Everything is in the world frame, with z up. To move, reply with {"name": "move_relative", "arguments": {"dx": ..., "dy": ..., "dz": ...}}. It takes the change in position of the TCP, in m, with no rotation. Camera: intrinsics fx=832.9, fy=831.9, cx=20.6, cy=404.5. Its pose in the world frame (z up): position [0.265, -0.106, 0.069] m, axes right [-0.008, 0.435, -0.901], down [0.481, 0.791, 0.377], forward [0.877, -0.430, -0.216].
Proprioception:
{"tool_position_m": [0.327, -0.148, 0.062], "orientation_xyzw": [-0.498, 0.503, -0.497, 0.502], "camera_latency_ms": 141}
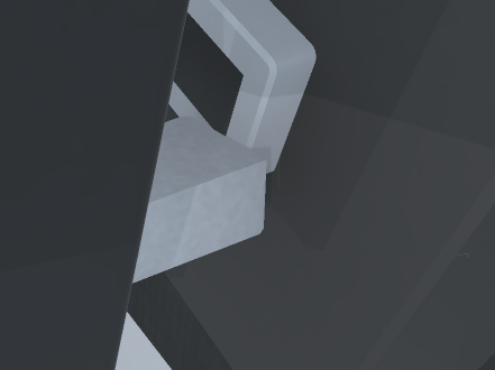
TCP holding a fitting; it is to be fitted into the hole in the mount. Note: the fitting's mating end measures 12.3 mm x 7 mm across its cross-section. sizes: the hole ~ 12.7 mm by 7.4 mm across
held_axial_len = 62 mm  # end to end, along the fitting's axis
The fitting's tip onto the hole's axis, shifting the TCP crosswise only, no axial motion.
{"name": "move_relative", "arguments": {"dx": -0.006, "dy": -0.008, "dz": 0.000}}
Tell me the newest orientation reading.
[-0.498, 0.503, -0.497, 0.502]
